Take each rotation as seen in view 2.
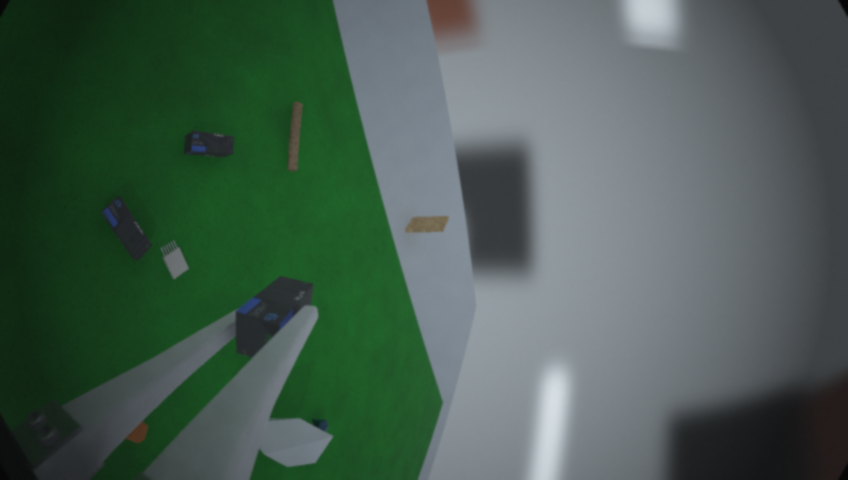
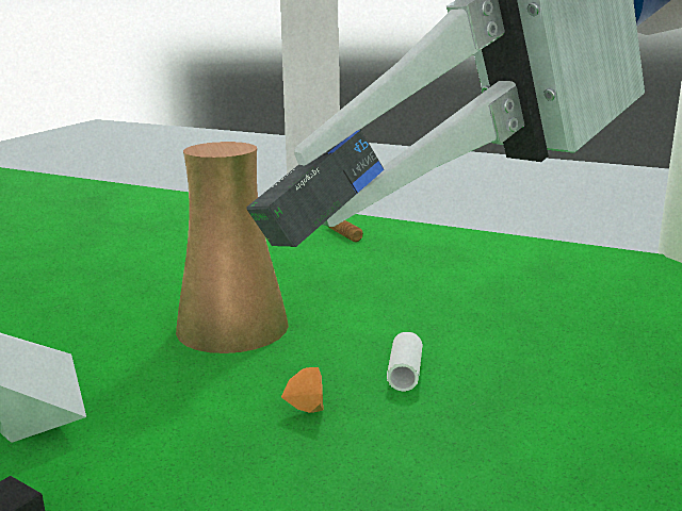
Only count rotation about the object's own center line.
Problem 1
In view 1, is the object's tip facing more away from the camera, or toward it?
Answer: Away

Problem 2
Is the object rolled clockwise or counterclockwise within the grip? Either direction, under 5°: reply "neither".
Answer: Counterclockwise

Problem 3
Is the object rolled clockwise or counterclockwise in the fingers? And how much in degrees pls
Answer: Counterclockwise, 13°
